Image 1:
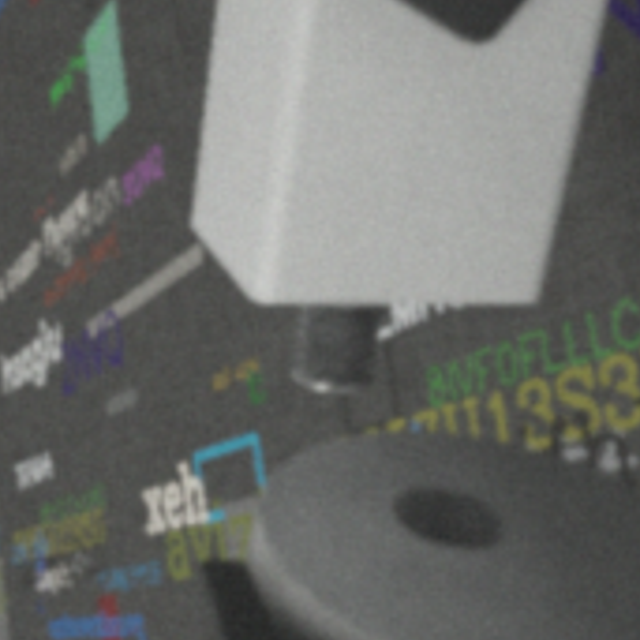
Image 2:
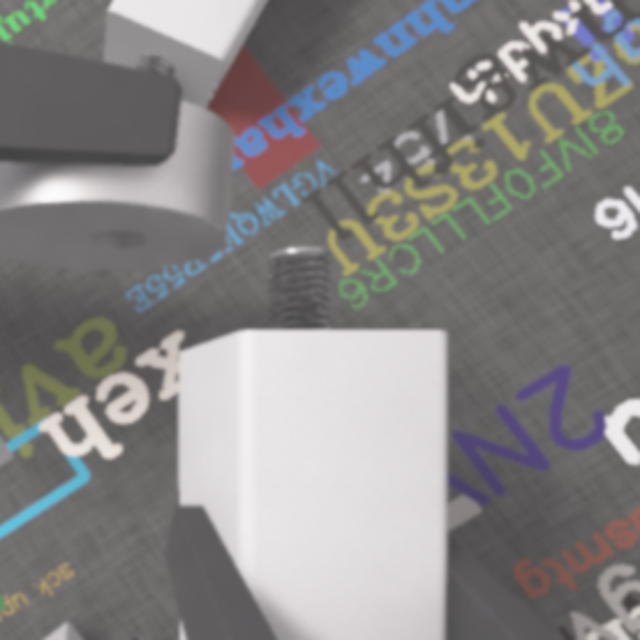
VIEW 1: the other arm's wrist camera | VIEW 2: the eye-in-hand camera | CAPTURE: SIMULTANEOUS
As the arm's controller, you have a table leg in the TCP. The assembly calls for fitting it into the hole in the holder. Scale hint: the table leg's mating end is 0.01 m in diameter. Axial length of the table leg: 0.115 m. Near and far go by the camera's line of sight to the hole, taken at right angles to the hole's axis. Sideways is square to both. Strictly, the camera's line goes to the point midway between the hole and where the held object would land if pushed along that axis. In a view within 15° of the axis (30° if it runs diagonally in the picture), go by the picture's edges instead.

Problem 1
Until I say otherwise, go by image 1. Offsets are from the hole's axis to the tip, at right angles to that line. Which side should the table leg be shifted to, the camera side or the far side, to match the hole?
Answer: The camera side, 26 mm.
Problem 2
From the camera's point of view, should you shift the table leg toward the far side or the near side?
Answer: The near side
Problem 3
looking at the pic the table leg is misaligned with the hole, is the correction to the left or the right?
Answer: to the right
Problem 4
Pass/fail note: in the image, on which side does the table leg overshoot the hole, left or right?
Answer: Left
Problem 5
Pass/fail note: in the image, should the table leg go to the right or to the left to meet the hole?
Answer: To the right
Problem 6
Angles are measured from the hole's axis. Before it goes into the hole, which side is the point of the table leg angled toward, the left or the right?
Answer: It's angled toward the right.
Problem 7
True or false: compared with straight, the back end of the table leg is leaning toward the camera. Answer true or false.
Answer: false
